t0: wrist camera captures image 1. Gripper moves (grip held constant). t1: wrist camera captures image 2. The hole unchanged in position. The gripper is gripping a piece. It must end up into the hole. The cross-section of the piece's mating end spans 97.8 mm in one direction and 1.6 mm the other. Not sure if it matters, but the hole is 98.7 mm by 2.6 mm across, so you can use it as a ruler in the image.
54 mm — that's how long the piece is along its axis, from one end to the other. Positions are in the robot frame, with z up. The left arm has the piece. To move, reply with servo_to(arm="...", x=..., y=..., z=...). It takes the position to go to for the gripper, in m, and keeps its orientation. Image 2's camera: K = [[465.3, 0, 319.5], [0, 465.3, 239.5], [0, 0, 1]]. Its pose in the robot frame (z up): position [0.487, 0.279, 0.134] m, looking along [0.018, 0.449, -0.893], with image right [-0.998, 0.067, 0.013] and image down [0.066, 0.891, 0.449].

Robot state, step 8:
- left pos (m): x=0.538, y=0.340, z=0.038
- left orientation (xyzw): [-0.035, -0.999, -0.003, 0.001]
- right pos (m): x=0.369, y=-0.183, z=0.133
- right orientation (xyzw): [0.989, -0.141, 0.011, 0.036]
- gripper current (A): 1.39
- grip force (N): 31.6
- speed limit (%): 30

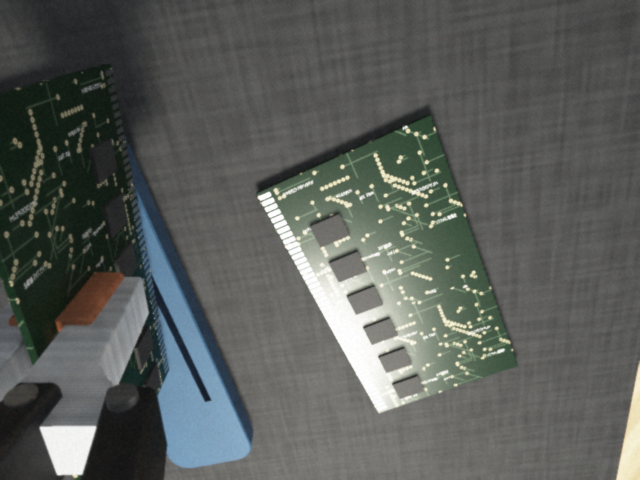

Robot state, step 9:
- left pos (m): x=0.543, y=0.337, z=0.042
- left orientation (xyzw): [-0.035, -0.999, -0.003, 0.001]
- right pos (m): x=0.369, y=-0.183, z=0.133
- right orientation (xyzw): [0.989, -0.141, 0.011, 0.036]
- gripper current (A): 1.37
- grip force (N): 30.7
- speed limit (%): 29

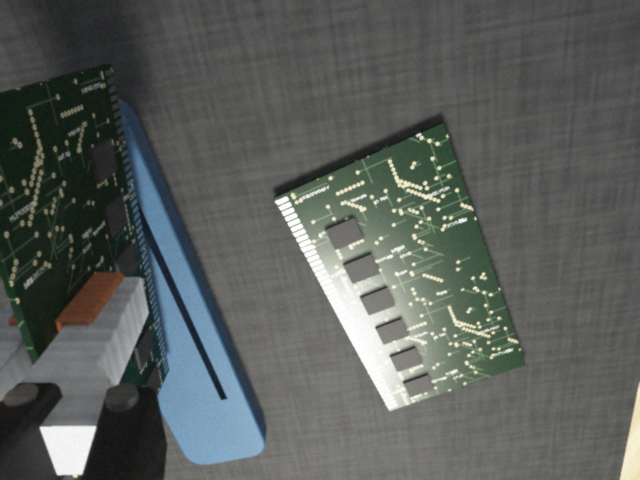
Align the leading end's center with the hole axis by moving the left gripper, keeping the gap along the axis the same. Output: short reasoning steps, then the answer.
Now at x=0.543, y=0.337, z=0.042
Move by x=-0.004, y=0.019, z=0.000
x: 0.543 - 0.004 = 0.539
y: 0.337 + 0.019 = 0.356
z: 0.042 + 0.000 = 0.042
Answer: servo_to(arm="left", x=0.539, y=0.356, z=0.042)
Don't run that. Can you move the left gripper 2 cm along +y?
servo_to(arm="left", x=0.543, y=0.357, z=0.042)
